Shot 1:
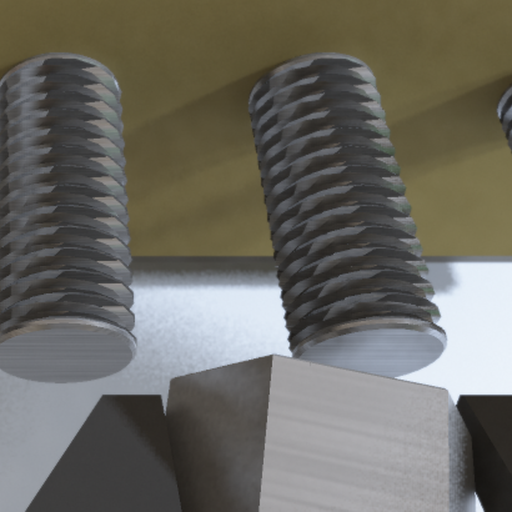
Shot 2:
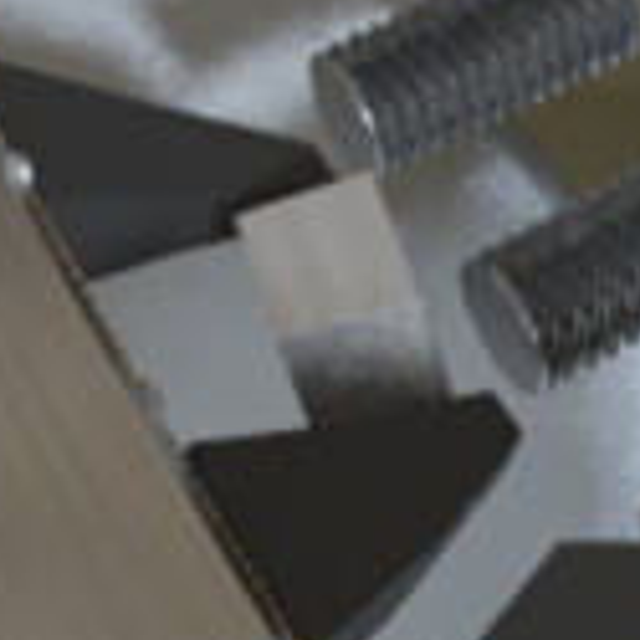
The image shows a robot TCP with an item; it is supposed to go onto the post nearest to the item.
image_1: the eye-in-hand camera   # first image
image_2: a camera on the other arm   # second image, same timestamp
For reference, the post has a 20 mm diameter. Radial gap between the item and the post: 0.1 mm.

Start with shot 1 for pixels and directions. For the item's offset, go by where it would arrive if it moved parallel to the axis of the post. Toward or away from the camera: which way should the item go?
Away from the camera

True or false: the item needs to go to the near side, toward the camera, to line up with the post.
False

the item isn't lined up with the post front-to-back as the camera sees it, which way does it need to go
back, away from the camera

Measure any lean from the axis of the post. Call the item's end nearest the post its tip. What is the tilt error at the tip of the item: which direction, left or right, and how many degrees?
Right, 13°

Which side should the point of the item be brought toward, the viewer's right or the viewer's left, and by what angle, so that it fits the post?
The viewer's left, 13°

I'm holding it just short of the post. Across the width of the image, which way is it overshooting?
To the left.
